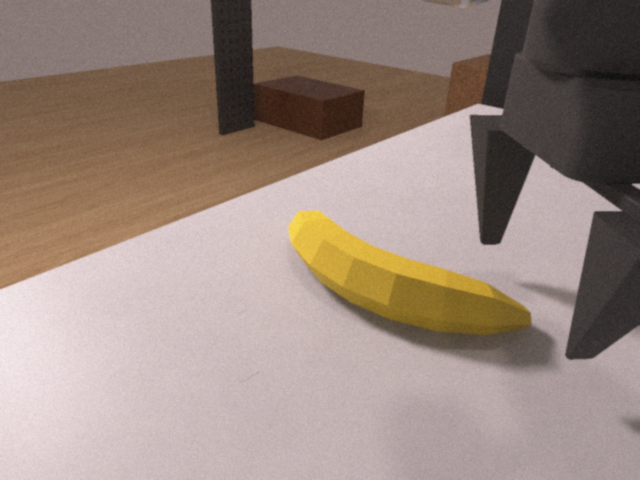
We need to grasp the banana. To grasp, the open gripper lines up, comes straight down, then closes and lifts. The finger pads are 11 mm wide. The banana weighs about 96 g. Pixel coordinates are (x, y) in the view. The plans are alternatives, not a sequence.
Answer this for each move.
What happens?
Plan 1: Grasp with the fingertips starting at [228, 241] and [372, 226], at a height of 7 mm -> It's held firmly, and lifts cleanly.
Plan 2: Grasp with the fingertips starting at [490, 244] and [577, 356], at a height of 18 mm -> The fingers miss it, and close on air.
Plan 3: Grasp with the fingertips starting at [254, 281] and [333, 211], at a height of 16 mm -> It slips out of the fingers as they lift.
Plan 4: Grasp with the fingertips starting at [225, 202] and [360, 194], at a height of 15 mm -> The fingers miss it, and close on air.
